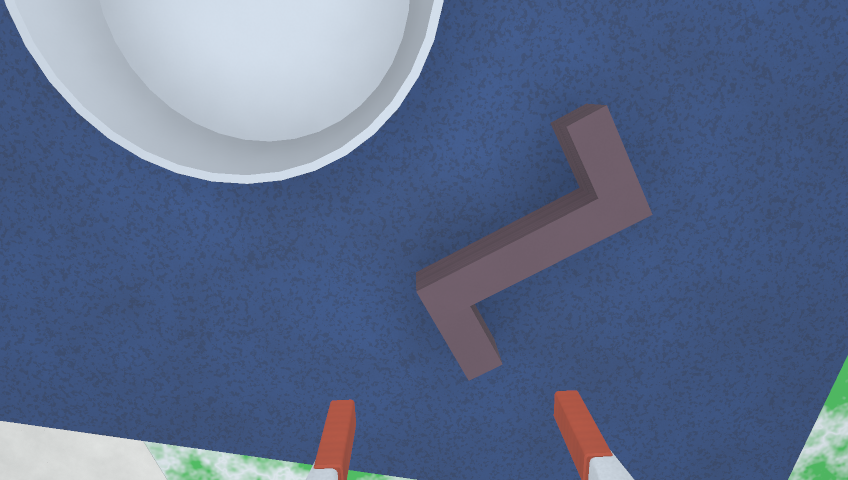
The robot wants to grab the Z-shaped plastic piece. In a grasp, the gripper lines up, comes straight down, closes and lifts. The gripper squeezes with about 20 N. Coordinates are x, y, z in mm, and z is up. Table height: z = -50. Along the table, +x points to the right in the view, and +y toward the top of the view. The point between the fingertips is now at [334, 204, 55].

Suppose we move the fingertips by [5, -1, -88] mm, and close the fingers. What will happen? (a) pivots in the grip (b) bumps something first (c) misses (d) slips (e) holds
e
